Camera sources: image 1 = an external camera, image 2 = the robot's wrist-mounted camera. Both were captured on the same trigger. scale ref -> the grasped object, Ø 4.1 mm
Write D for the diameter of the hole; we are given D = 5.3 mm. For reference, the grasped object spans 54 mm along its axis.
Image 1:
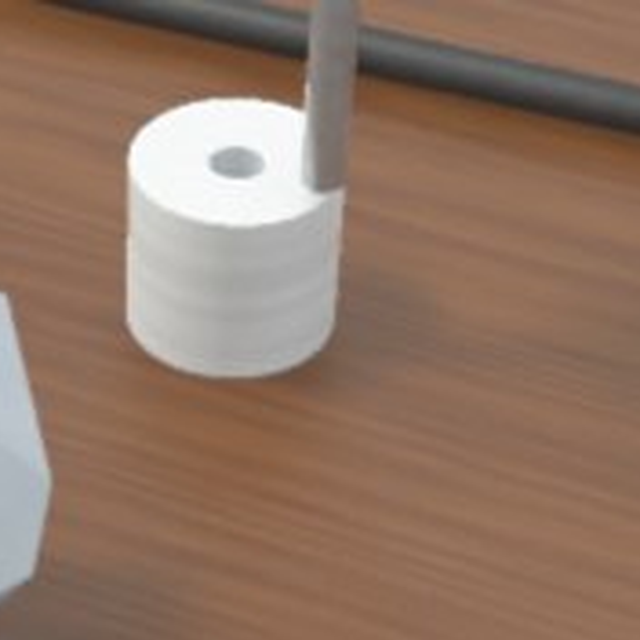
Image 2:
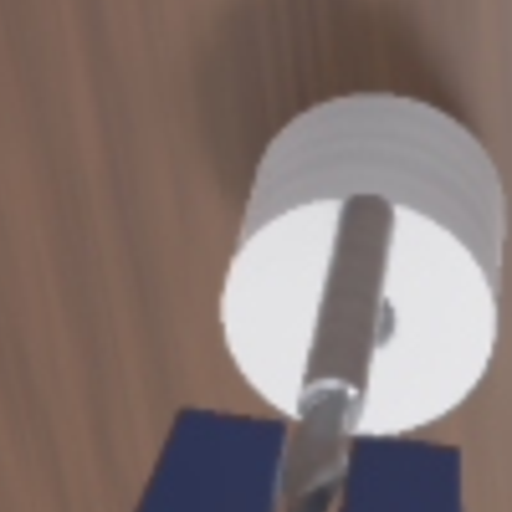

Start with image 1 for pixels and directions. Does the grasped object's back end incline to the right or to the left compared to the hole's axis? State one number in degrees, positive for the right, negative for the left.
1

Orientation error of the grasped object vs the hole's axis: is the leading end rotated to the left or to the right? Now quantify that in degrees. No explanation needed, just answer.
Left, 1°

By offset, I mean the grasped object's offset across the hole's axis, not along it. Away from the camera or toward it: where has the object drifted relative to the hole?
Toward it
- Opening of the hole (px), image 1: [237, 160]
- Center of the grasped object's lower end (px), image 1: [322, 183]
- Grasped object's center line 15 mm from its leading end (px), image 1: [334, 29]
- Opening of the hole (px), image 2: [358, 320]
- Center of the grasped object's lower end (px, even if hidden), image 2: [367, 217]
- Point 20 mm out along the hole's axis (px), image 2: [329, 481]
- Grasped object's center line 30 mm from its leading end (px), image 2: [319, 463]
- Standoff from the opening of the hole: 1 mm
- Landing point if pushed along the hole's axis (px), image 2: [369, 208]
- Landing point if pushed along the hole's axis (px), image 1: [321, 196]
